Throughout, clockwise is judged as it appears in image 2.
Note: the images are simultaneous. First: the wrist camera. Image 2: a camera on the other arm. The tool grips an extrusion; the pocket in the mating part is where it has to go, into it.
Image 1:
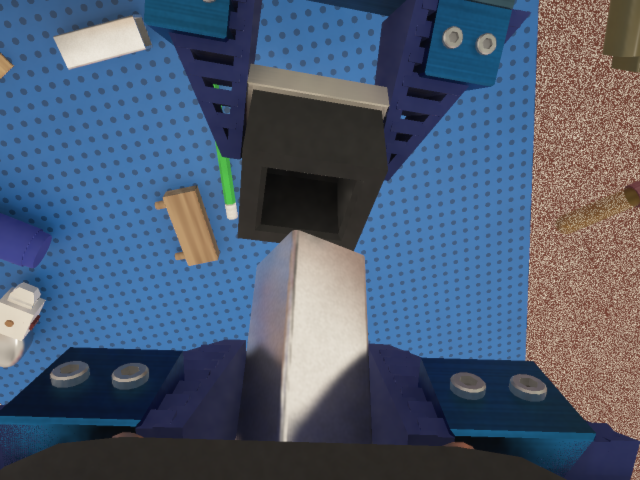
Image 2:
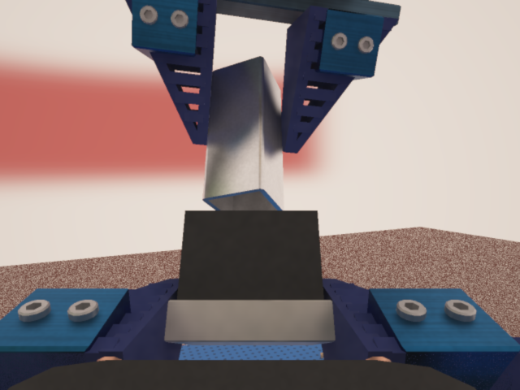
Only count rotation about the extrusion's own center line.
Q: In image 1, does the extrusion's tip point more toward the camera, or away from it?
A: away
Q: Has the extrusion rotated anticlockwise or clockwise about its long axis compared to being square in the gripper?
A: anticlockwise
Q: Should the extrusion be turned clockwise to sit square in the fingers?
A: yes
